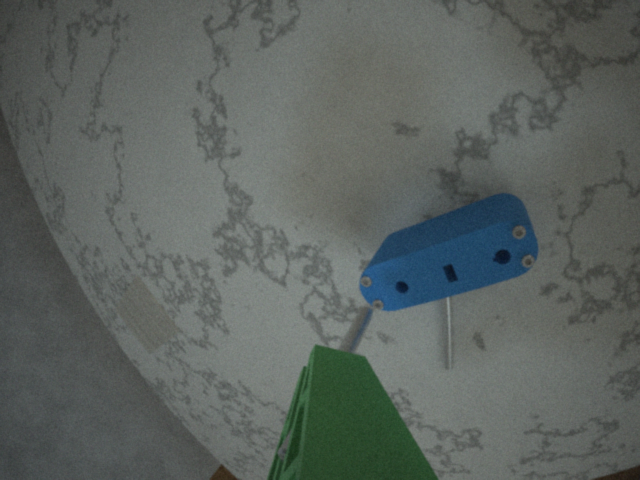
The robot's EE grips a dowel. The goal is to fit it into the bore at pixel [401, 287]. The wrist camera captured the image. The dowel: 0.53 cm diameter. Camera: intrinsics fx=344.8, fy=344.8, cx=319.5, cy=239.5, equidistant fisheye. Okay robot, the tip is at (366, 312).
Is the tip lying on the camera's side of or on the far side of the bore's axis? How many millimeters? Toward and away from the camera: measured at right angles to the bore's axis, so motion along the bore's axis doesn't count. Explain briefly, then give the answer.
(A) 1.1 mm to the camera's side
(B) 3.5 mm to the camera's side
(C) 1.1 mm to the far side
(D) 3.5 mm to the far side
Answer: Tip at (366, 312), bore at (401, 287)
Gap along the axis ≈ 24.8 mm
Pushed straight in, it lands at (385, 277)
Its miss has a component of 2.3 px towards the camera
Scale that way ≈ 2.04 px/mm
Offset = 2.3 / 2.04 = 1.1 mm
Answer: A
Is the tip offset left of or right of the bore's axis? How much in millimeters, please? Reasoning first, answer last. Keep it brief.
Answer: Tip at (366, 312), bore at (401, 287)
Gap along the axis ≈ 24.8 mm
Pushed straight in, it lands at (385, 277)
Its miss has a component of 19.1 px left
Scale that way ≈ 2.43 px/mm
Offset = 19.1 / 2.43 = 7.9 mm
Answer: 7.9 mm left
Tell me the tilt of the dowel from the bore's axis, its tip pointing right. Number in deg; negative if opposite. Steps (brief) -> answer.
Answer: Tip at (366, 312)
20 mm back along its center line: (349, 345)
If it were straight, that would be at (345, 348)
The difference has a component of 2.3 px right
At about 3.27 px/mm, that's 2.3 / 3.27 = 0.7 mm
Its rear end leans asin(0.7 / 20) = 2° that way, so its tip points left
Answer: -2
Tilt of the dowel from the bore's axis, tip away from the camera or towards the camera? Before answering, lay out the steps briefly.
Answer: If it were straight, the dowel would be seen about 40° from end-on
It's seen about 34° from end-on
Its rear end leans 40 - 34 = 6° towards the camera, so its tip points away from the camera
Answer: away
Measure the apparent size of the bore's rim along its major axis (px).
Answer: 13
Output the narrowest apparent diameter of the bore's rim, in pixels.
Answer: 11
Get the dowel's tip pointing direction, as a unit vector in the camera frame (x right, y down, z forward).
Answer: [0.36, -0.33, 0.87]
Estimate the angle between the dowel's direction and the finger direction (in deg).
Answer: 21
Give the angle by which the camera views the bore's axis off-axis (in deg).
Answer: 34
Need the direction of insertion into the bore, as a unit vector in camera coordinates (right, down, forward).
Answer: [0.42, -0.40, 0.81]
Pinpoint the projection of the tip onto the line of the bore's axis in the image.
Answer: (385, 324)
